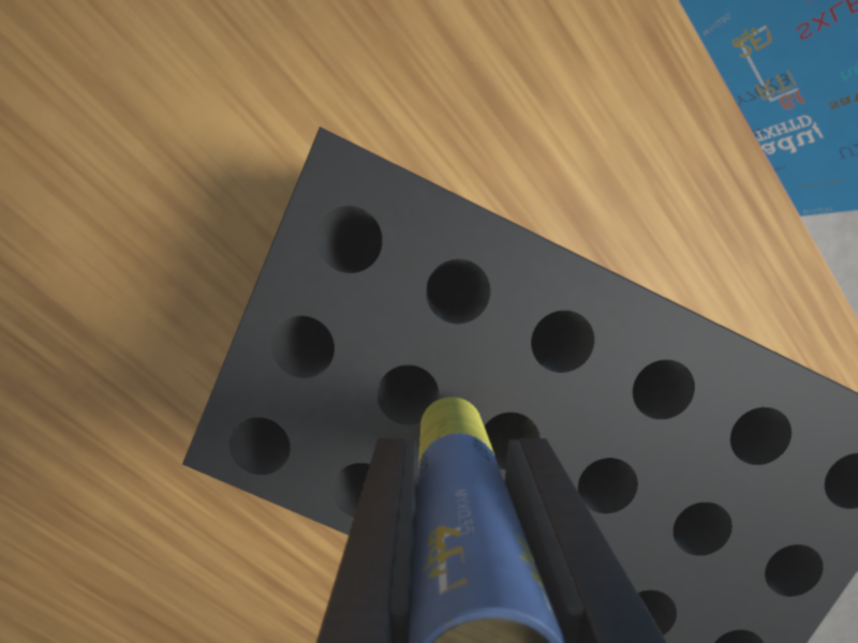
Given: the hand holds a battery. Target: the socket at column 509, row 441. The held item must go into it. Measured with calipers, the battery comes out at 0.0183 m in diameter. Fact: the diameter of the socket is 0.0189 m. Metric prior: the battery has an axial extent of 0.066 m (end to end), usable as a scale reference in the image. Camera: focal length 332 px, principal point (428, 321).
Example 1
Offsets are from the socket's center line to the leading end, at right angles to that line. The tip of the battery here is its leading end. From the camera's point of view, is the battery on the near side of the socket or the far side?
The near side.
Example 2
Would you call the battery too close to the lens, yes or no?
Yes
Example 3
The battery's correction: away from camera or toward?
Away from the camera.
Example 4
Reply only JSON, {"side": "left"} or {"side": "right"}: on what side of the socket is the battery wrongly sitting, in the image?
{"side": "left"}
